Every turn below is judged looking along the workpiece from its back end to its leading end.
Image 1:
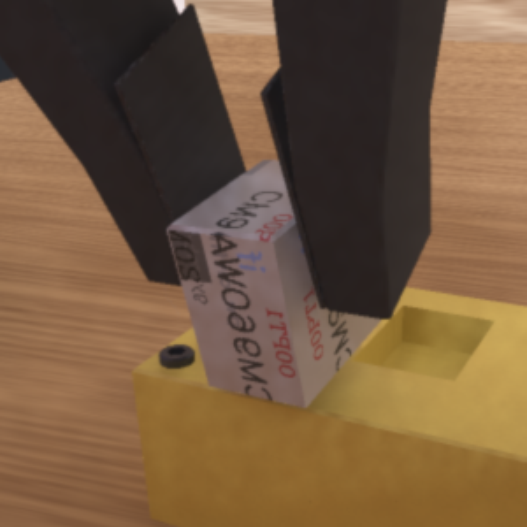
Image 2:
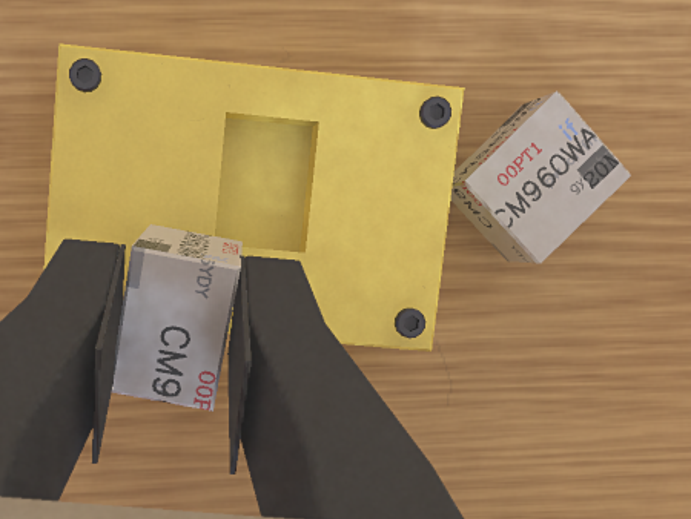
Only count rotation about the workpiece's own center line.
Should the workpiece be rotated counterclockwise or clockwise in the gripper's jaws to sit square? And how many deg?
counterclockwise, 5 deg
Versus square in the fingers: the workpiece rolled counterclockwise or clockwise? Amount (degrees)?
clockwise, 5 deg
